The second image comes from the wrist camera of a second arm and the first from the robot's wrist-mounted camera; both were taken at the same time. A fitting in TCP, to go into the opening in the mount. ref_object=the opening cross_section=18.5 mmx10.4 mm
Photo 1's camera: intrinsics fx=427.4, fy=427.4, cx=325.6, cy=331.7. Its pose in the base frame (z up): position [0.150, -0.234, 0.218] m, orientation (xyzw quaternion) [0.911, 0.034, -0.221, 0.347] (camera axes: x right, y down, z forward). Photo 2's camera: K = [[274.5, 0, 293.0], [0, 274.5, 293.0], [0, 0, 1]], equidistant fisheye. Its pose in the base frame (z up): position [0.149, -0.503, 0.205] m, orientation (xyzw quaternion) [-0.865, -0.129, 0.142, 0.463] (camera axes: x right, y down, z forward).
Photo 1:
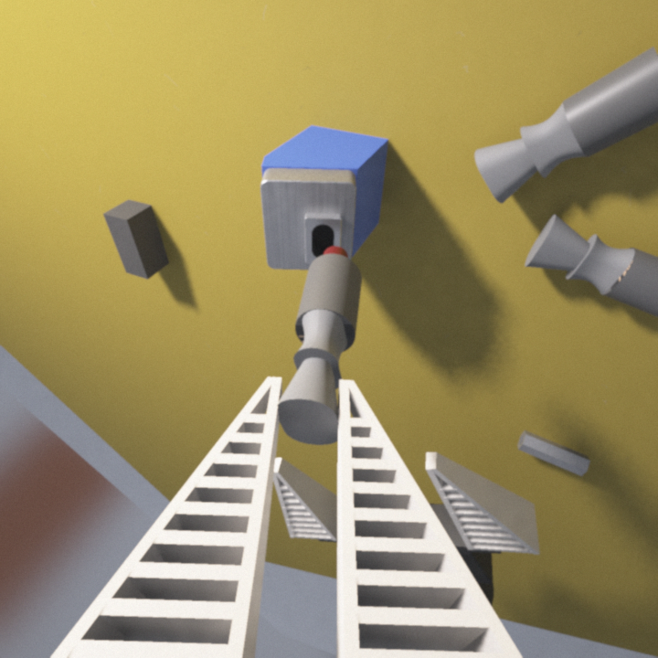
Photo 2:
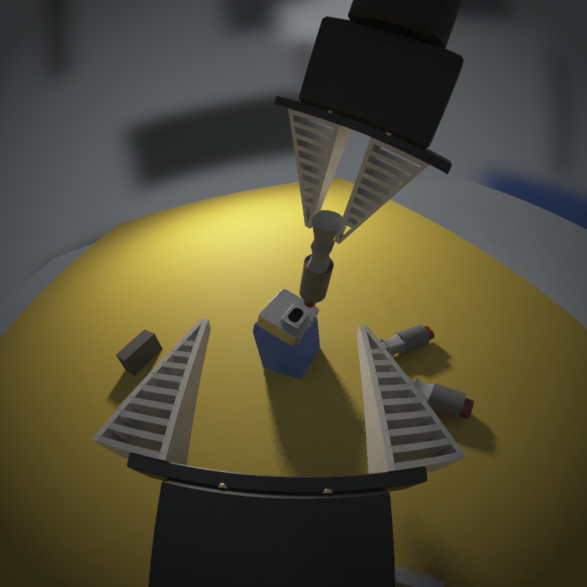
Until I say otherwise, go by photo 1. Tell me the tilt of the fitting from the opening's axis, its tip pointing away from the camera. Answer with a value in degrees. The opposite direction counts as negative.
-5.5

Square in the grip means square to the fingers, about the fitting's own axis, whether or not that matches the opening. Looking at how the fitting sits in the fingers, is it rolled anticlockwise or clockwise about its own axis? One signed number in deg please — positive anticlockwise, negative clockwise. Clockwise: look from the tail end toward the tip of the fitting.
12.3

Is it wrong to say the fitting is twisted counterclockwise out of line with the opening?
No

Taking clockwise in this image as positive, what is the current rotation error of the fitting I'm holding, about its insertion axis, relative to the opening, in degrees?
-10.8°

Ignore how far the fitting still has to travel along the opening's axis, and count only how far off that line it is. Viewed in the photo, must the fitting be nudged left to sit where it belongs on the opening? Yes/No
Yes

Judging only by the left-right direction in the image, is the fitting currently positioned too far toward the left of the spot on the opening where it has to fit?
No

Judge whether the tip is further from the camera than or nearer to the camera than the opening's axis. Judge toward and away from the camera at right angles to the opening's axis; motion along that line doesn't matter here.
Nearer

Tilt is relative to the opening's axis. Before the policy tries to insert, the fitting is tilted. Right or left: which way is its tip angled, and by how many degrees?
Right, 6.4 degrees

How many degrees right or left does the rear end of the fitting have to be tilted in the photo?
6.4° right.
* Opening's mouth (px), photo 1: (322, 242)
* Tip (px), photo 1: (337, 262)
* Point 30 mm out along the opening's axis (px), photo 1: (321, 281)
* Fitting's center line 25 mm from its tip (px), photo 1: (330, 304)
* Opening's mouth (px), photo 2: (295, 314)
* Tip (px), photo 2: (311, 300)
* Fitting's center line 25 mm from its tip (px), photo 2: (315, 277)
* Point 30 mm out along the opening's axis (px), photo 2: (305, 290)
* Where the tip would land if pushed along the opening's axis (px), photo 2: (304, 316)
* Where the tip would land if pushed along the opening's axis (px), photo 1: (337, 236)

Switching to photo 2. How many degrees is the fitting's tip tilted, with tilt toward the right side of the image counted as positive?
7.4°

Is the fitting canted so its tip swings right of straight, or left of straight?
Right
